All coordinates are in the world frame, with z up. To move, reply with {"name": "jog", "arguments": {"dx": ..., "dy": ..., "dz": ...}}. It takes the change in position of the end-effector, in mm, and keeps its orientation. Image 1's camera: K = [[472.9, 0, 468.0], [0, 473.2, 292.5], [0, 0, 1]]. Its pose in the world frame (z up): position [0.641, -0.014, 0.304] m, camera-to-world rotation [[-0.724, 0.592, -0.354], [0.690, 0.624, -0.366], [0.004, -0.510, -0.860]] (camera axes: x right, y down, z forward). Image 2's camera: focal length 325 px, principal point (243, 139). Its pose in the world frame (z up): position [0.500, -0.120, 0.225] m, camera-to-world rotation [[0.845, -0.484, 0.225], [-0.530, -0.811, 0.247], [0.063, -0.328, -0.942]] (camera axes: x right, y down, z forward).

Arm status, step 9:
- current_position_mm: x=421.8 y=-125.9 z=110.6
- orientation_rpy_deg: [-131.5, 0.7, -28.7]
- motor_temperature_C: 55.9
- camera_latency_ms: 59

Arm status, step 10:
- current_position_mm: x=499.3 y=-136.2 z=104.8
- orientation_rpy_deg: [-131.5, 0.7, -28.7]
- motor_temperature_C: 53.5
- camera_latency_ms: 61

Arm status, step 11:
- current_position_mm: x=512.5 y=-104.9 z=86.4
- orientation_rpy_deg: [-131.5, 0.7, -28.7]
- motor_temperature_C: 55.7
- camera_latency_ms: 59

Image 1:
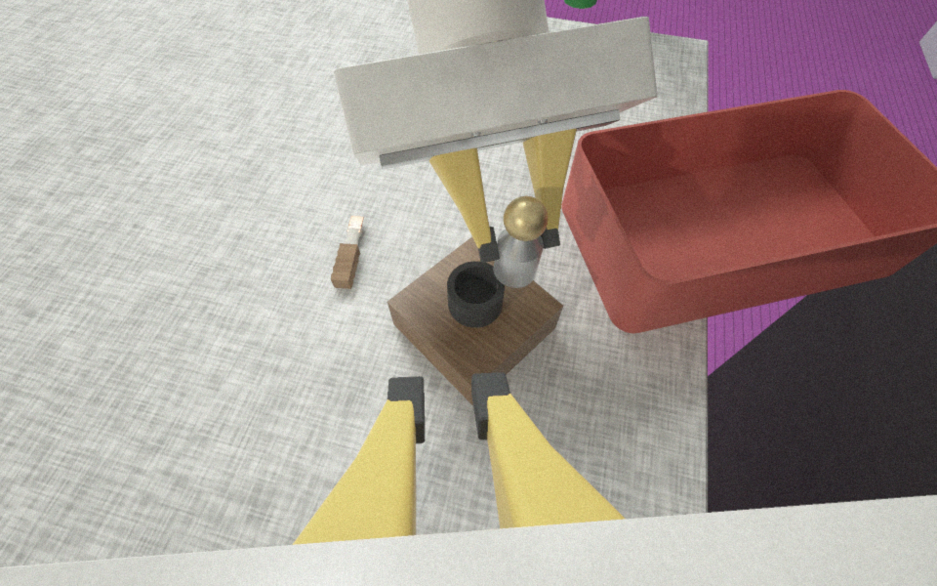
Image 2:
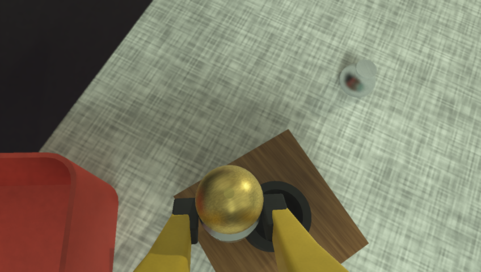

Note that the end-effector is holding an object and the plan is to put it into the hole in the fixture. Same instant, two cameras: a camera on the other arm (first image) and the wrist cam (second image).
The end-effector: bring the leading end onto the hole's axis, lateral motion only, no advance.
{"name": "jog", "arguments": {"dx": 20.8, "dy": -12.1, "dz": 0.0}}
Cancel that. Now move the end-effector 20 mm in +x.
{"name": "jog", "arguments": {"dx": 20.0, "dy": 0.0, "dz": 0.0}}
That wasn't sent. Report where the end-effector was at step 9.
x=421.8 y=-125.9 z=110.6
